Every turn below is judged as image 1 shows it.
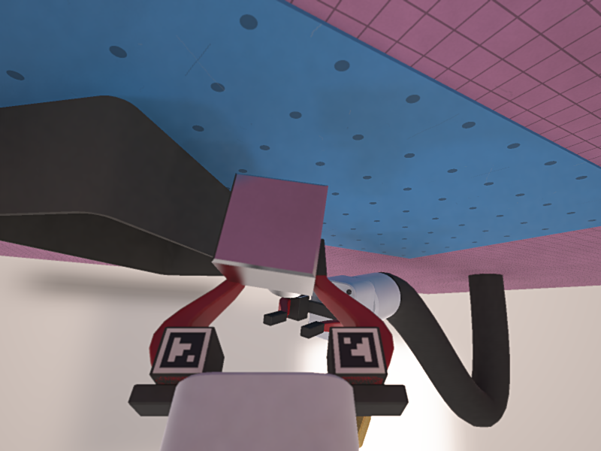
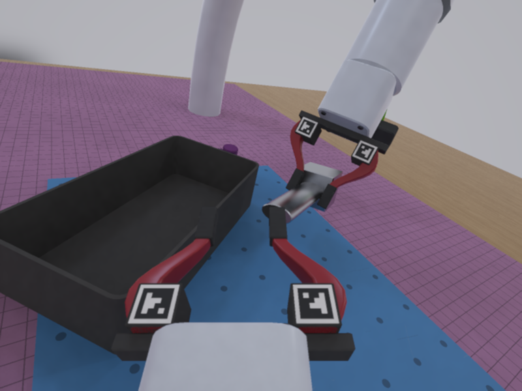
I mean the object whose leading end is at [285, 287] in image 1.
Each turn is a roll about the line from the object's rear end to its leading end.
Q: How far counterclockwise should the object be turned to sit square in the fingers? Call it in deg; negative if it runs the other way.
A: 9
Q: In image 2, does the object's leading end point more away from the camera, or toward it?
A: Toward
